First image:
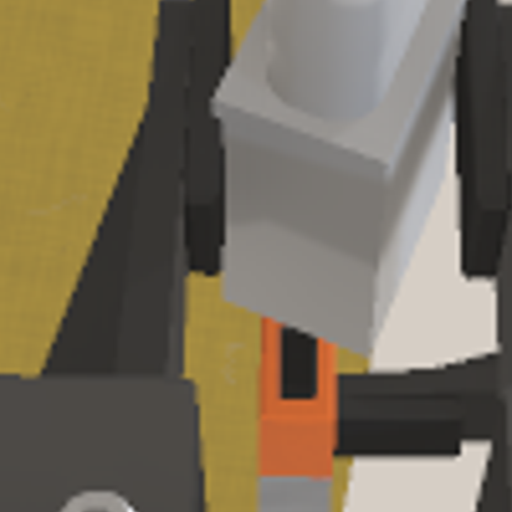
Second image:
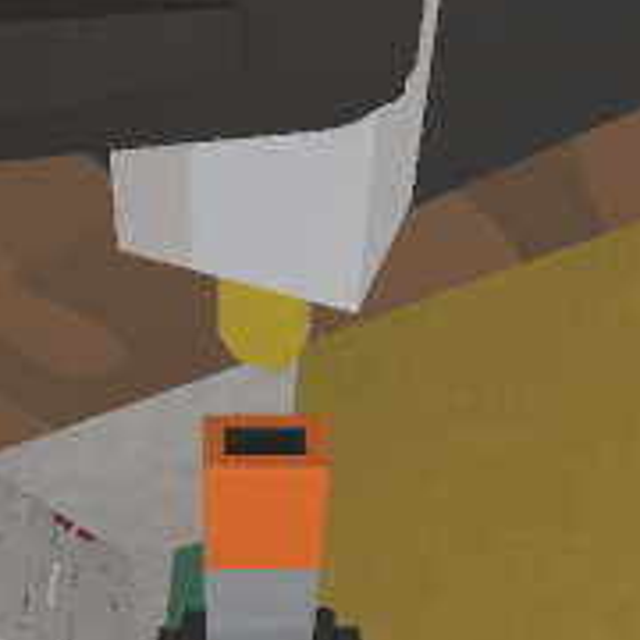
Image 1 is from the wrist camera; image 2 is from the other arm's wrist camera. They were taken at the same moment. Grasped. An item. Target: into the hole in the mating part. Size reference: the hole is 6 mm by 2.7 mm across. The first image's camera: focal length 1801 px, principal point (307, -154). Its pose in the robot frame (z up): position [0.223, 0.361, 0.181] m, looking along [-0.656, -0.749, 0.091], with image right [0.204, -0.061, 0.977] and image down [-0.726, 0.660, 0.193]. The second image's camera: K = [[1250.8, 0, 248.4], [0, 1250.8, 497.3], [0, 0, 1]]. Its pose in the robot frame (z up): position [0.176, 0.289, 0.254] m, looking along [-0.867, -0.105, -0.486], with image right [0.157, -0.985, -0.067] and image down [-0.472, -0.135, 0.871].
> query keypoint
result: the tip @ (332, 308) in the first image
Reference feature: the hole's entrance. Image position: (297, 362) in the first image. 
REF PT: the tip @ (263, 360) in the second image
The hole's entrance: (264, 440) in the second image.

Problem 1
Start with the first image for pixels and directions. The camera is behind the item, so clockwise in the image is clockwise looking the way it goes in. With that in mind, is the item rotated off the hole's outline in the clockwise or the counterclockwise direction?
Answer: It's rotated off in the clockwise direction.
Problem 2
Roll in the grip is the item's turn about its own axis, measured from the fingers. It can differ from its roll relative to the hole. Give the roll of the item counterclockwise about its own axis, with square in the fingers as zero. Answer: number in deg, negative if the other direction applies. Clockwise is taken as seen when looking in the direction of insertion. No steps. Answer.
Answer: -22
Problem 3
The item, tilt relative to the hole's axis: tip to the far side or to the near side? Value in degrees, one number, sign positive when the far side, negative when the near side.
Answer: 0
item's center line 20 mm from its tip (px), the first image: (339, 181)
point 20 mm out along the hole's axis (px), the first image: (300, 250)
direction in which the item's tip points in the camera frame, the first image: [-0.01, 0.64, 0.77]
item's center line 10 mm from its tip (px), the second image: (266, 247)
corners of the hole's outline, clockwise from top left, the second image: (225, 427), (302, 427), (304, 453), (225, 453)
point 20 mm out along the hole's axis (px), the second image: (271, 235)
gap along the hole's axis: 11 mm
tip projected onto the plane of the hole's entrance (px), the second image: (260, 465)
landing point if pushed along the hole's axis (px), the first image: (328, 368)
